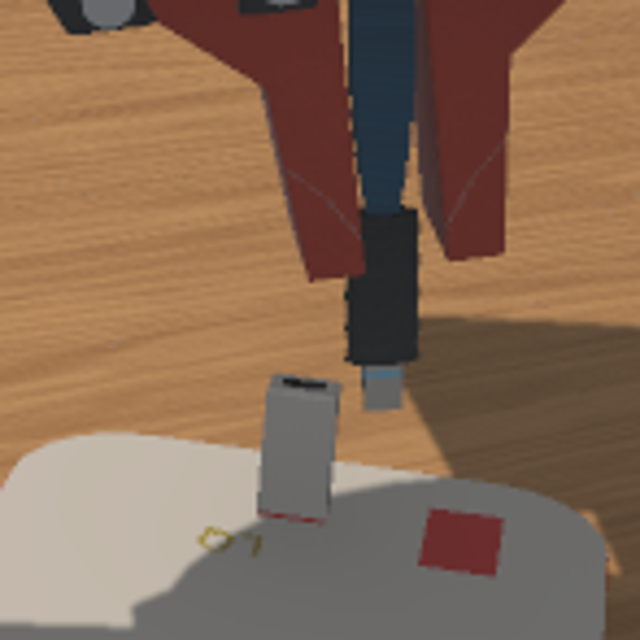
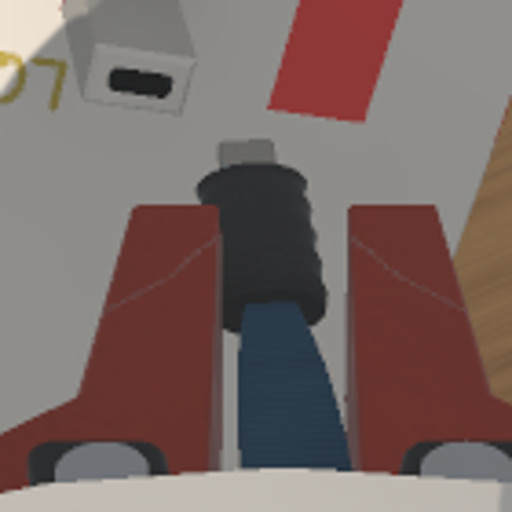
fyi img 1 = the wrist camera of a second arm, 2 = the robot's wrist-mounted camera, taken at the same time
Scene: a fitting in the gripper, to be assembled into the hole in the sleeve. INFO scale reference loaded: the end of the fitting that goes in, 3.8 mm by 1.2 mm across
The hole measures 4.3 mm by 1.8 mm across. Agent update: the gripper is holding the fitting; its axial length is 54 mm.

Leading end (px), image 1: [382, 408]
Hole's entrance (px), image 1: [304, 384]
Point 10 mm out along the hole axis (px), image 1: [313, 290]
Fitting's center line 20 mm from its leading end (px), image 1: [382, 213]
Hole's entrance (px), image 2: [140, 82]
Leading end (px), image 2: [245, 147]
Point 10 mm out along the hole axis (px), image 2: [161, 161]
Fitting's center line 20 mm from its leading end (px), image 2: [270, 311]
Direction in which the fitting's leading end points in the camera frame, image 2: [-0.06, -0.59, 0.81]
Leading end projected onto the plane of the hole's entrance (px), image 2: [244, 145]
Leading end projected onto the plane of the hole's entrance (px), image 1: [382, 411]
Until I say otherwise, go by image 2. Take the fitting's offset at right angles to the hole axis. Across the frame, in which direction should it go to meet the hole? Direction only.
left
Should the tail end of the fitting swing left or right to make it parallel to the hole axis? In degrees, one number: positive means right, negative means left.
+5
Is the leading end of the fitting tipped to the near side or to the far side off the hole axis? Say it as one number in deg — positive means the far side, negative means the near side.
+2
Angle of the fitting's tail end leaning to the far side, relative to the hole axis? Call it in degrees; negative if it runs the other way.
-2
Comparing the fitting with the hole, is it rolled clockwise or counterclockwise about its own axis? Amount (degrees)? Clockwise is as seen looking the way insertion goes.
16° counterclockwise
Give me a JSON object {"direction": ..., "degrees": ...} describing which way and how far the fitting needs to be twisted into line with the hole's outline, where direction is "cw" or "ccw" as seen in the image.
{"direction": "cw", "degrees": 16}
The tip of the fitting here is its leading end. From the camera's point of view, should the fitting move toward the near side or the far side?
Toward the near side.
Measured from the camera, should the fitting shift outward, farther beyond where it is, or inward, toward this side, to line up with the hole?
Inward
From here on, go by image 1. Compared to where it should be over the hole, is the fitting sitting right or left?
right
